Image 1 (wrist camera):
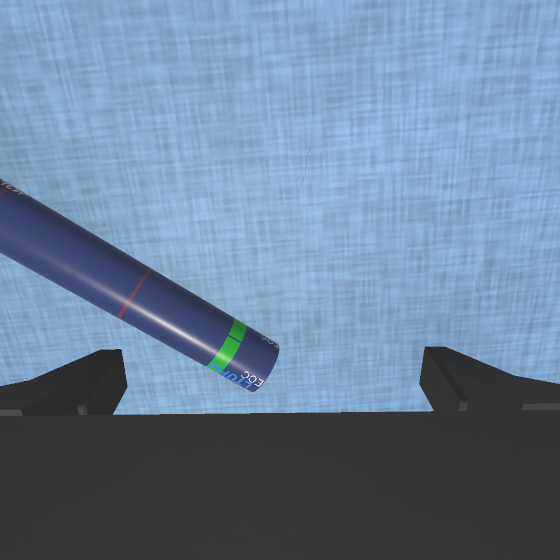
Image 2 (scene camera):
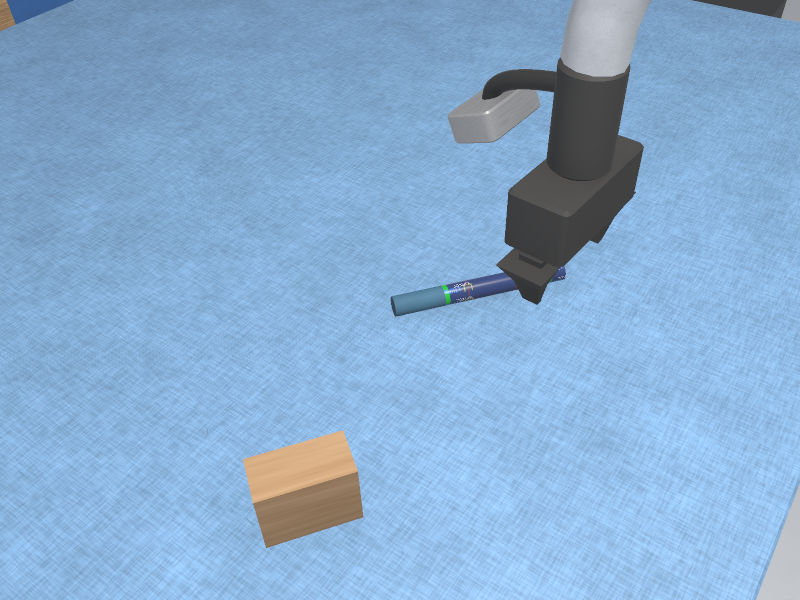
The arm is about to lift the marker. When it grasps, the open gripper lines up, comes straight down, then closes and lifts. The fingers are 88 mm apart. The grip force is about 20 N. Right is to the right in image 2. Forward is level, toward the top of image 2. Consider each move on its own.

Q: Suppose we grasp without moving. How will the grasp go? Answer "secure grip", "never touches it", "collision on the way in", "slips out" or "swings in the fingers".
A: slips out

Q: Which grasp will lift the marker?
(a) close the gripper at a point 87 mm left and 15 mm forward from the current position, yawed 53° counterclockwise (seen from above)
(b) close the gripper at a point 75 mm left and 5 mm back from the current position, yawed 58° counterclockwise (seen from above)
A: (b)

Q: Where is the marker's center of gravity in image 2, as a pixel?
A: (478, 287)
